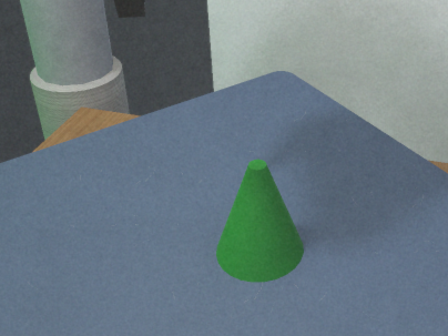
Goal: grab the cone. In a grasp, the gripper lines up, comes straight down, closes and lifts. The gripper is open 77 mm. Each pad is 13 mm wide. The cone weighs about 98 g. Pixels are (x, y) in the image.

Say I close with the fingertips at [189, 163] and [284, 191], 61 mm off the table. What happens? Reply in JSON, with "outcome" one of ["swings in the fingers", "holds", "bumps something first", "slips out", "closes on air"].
{"outcome": "holds"}
